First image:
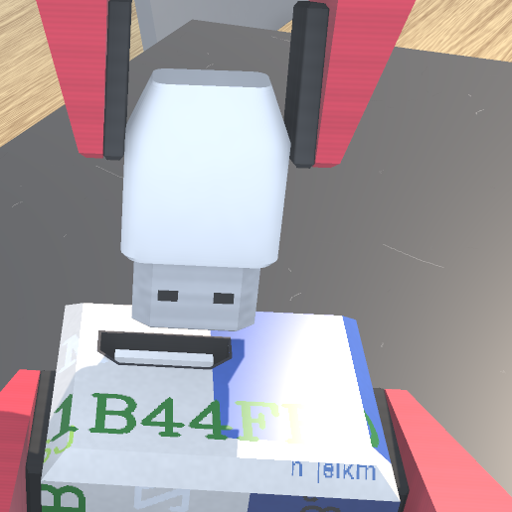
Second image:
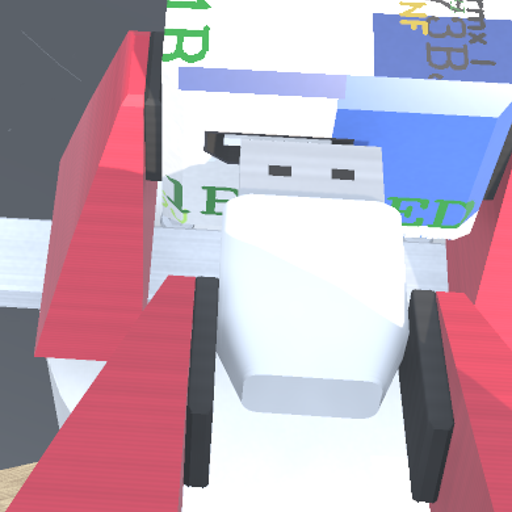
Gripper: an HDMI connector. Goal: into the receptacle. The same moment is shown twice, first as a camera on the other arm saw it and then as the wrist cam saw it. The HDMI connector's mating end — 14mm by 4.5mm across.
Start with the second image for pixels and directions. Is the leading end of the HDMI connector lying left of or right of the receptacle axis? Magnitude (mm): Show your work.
Tip at x=309, y=156, receptacle at x=277, y=150
Gap along the axis ≈ 2.3 mm
Pushed straight in, it lands at x=309, y=137
Its miss has a component of 31.8 px right
Scale that way ≈ 9.72 px/mm
Offset = 31.8 / 9.72 = 3.3 mm
Answer: Right, 3.3 mm

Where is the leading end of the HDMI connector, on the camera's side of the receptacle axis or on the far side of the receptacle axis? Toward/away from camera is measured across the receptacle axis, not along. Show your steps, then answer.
The second image: tip at x=309, y=156, receptacle at x=277, y=150
The first image: tip at x=192, y=320, receptacle at x=164, y=350
Let g be the gap along the axis, d the offset away from the second image's camera, and s the offset to the right in the second image
s ≈ 3.3 mm
In the second image it looks 0.5 mm out along the axis: 0.83 g + 0.56 d - 0.01 s = 0.5
In the first image it looks 3.6 mm out along the axis: 0.76 g - 0.64 d + 0.07 s = 3.6
Solving: g = 2.3 mm, d = -2.5 mm
Answer: Camera's side

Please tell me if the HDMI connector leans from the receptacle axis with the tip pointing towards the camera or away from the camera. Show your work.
If it were straight, the HDMI connector would be seen about 56° from end-on
It's seen about 47° from end-on
Its back end leans 56 - 47 = 9° towards the camera, so its tip points away from the camera
Answer: Away

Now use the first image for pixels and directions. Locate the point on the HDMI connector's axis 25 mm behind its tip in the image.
x=208, y=110

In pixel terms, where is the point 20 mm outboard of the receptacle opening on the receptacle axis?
x=175, y=201

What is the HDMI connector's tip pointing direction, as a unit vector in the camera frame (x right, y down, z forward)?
[-0.02, 0.90, 0.44]

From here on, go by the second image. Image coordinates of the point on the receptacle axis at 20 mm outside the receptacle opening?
x=273, y=324

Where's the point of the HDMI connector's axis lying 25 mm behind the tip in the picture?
x=310, y=363

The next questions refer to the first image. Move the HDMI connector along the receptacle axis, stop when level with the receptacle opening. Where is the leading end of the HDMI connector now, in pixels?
x=191, y=336

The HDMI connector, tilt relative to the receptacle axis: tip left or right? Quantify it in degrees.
Right, 1°

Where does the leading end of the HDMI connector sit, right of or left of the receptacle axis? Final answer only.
Right
